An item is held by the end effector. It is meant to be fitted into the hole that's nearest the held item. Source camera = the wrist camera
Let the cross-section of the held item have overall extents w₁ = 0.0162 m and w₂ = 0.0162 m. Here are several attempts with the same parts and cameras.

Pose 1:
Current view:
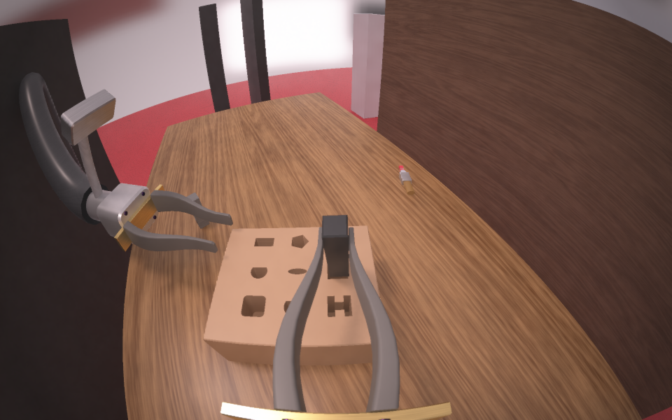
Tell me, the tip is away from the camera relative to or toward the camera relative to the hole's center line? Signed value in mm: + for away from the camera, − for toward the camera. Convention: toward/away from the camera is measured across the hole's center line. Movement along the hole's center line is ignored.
0

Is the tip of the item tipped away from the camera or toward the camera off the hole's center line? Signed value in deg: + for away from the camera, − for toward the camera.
13

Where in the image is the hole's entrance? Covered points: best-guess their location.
(337, 270)

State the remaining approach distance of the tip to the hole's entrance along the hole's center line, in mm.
3 mm

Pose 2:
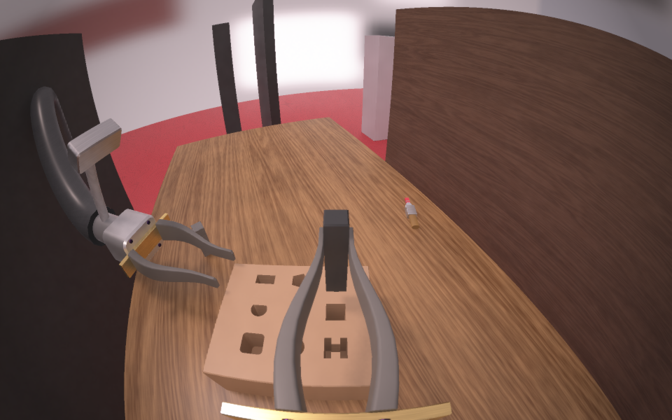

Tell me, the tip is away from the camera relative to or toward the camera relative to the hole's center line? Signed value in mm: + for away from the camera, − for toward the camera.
10

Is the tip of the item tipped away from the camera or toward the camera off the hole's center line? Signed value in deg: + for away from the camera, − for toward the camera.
0

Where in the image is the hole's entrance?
(335, 312)

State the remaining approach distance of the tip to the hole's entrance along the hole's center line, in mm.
28 mm

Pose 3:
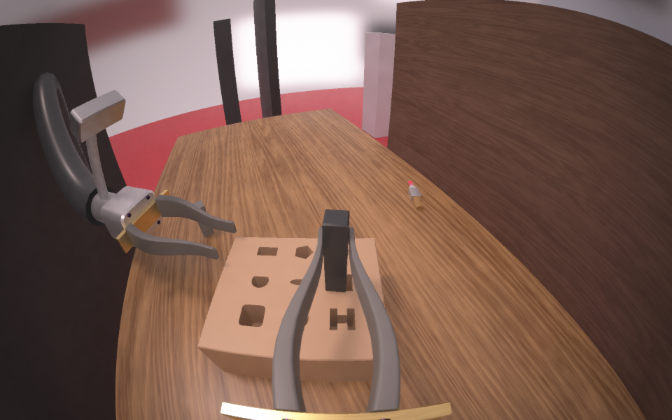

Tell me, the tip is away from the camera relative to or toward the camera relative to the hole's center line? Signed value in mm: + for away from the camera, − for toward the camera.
-3

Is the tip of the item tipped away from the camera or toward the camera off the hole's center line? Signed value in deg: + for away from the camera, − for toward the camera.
0

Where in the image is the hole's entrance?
(341, 282)

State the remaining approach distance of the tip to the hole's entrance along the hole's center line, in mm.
1 mm

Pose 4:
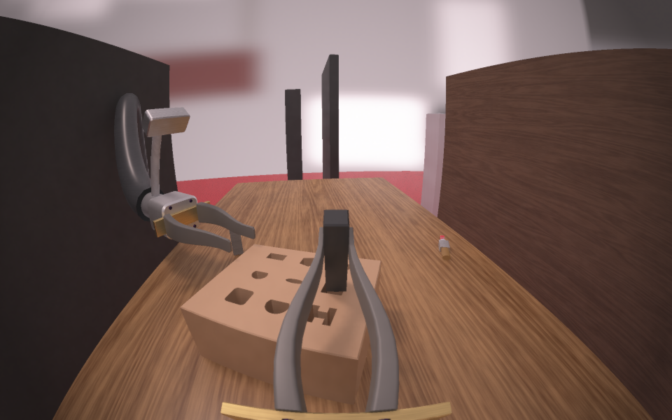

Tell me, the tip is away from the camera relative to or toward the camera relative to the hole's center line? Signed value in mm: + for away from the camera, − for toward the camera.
1

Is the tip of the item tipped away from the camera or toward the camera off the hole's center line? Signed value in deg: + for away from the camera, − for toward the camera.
19

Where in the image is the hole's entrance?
(333, 287)

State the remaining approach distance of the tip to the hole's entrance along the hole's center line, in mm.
2 mm
